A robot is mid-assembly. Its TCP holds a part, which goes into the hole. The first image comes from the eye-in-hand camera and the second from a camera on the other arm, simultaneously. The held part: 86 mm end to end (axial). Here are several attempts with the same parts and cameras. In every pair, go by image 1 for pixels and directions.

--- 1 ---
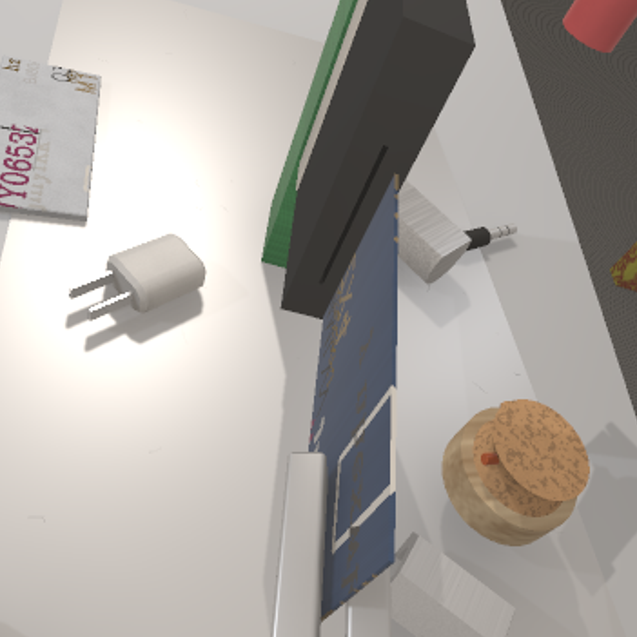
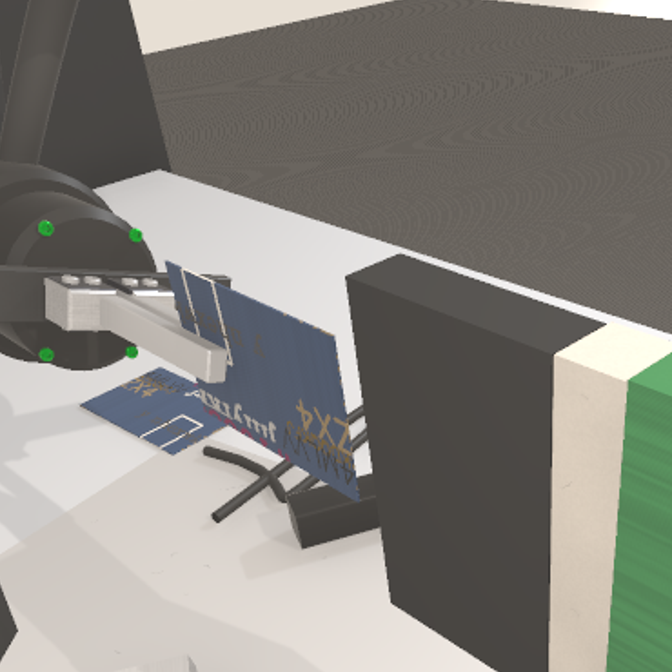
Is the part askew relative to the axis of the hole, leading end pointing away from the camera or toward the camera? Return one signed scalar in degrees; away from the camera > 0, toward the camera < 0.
-0.2
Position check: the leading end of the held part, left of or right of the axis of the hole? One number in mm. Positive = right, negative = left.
2.1
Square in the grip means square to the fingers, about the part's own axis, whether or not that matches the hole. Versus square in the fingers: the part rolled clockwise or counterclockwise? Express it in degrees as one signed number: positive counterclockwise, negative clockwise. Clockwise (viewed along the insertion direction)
-19.7
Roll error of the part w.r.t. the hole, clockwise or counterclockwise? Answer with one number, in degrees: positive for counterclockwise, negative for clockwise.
0.4
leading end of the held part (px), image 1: [356, 254]
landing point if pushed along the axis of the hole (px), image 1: [358, 204]
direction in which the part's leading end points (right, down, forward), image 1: [0.03, -0.76, 0.65]
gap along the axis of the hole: 20.0 mm

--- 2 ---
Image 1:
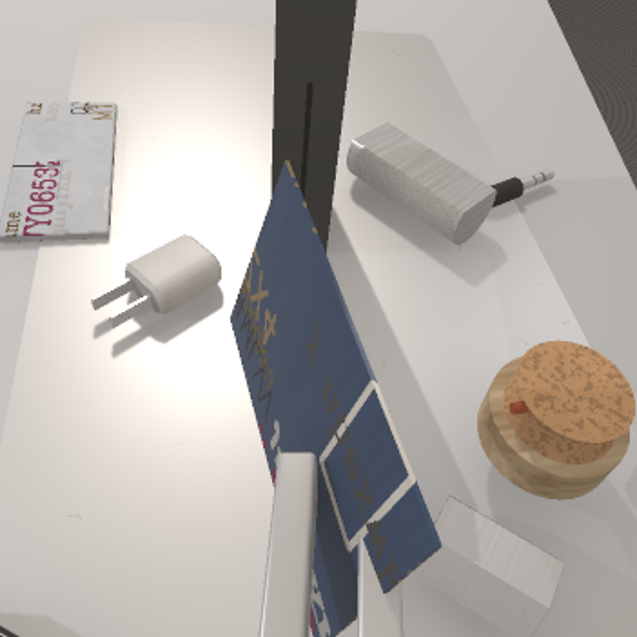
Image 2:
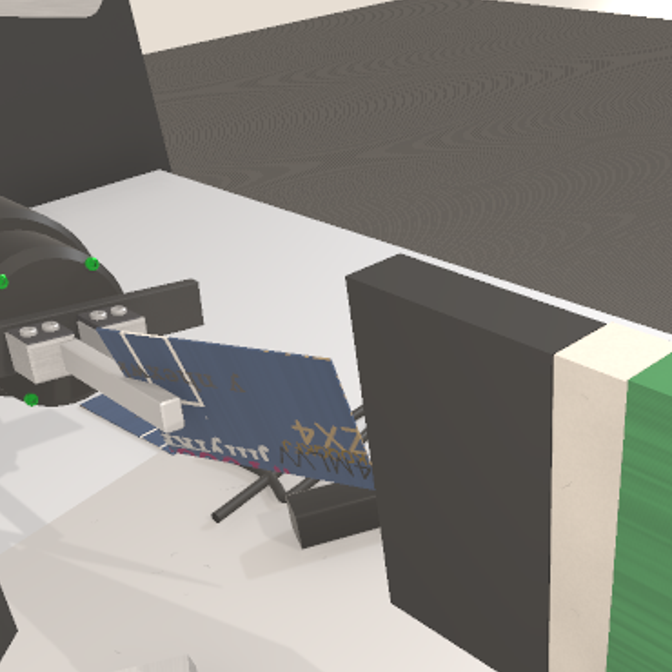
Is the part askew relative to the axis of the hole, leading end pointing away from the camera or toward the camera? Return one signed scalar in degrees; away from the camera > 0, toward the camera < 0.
-1.1
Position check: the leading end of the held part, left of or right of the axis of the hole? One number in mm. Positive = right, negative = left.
-9.5
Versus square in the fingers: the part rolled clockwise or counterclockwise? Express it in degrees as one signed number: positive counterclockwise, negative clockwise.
-22.3
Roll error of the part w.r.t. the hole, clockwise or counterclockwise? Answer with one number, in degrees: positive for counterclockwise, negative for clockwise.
-14.3
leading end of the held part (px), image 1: [255, 248]
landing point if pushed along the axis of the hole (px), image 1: [268, 177]
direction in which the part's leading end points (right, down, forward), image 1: [-0.33, -0.77, 0.54]
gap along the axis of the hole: 28.3 mm

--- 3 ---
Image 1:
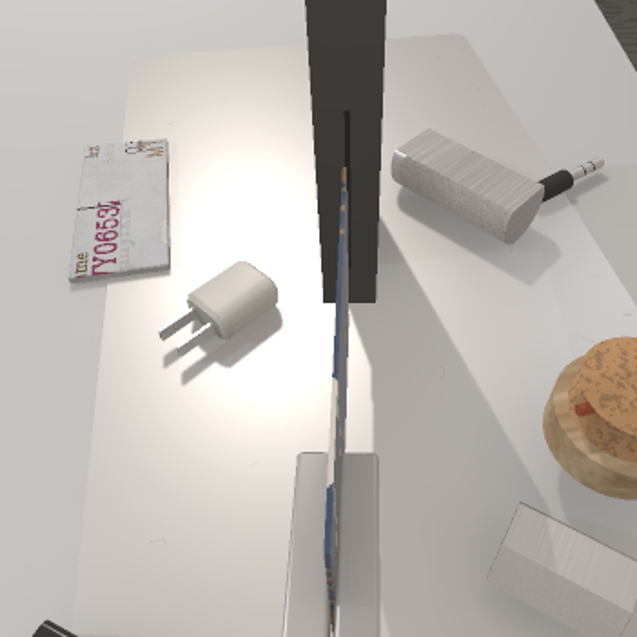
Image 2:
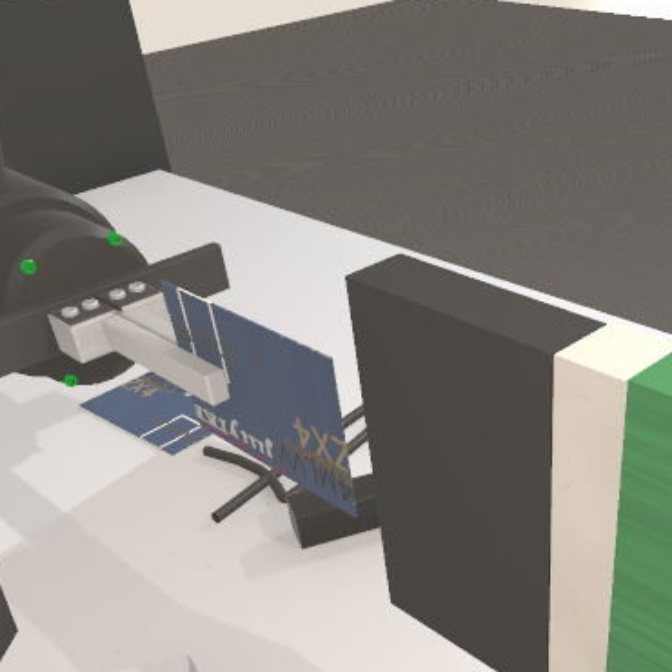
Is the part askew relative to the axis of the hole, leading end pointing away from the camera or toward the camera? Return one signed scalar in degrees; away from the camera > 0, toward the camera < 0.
0.0
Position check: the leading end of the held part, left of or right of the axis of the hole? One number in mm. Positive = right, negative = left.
0.0
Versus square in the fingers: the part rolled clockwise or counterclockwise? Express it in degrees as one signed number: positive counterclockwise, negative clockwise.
0.0
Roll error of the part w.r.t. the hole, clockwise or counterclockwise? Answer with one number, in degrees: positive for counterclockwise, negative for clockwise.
0.0
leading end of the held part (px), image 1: [346, 254]
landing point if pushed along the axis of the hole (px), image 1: [348, 198]
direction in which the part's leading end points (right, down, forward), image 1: [0.00, -0.76, 0.65]
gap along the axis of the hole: 22.5 mm
